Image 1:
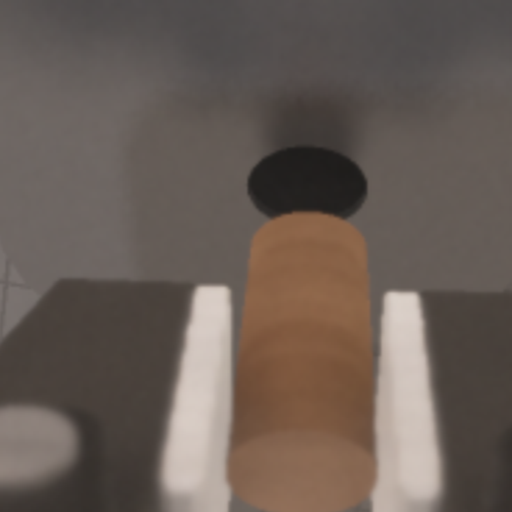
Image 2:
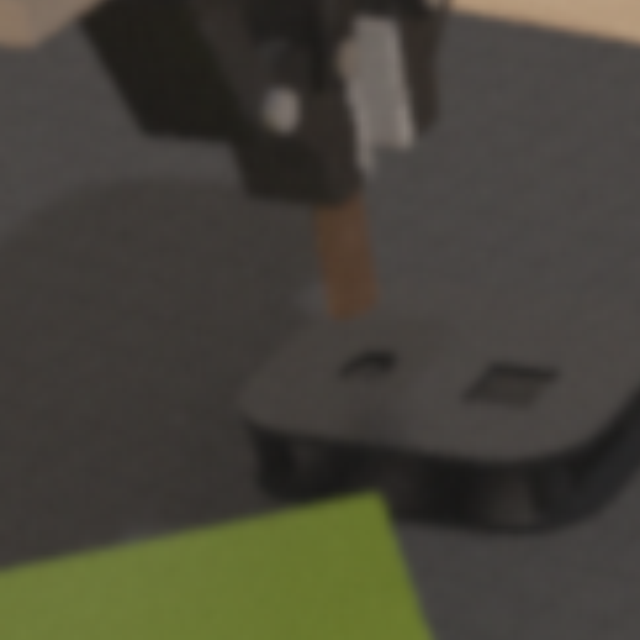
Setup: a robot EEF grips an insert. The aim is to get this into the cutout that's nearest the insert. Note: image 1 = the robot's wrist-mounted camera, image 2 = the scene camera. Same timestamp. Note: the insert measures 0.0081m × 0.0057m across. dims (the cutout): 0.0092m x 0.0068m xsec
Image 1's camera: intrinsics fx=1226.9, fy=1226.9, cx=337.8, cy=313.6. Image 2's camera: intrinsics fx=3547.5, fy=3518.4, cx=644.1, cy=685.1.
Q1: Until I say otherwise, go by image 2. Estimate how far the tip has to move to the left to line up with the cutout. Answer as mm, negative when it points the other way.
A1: -0.5

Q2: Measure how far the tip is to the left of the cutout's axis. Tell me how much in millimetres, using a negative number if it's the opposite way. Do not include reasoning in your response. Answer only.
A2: 0.5

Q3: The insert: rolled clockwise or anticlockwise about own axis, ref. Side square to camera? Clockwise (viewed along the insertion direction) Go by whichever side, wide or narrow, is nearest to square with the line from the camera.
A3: Clockwise
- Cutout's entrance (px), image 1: [307, 187]
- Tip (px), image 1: [309, 249]
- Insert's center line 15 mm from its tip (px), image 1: [305, 367]
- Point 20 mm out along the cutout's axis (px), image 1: [303, 325]
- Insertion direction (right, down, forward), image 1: [-0.01, -0.52, 0.86]
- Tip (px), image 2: [353, 304]
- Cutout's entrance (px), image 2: [368, 367]
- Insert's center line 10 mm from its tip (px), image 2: [341, 233]
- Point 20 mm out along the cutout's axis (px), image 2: [344, 226]
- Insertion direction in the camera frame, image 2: [0.11, 0.83, 0.54]
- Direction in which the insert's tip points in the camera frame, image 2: [0.10, 0.83, 0.54]
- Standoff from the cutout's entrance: 9.1 mm
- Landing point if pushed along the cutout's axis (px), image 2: [364, 367]
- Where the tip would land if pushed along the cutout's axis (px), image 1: [310, 192]
